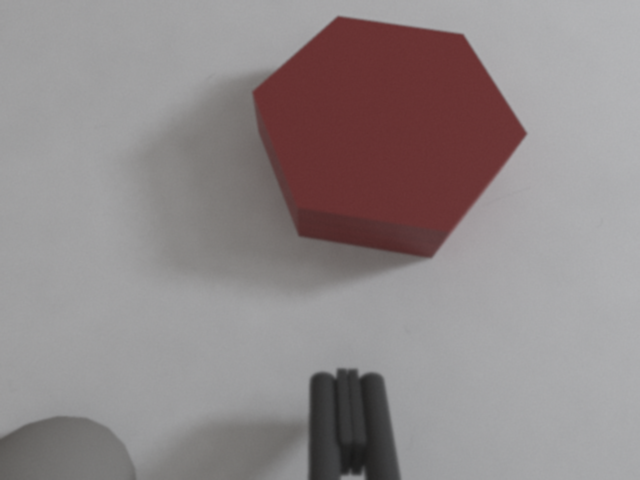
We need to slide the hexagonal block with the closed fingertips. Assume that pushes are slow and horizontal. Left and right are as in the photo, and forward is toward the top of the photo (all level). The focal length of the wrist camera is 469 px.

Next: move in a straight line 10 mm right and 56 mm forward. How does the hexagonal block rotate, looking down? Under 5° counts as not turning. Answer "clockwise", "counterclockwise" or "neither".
neither

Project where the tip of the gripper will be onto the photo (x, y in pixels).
(375, 180)

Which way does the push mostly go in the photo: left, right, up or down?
up

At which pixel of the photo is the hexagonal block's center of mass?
(383, 132)

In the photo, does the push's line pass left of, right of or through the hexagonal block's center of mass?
Through it
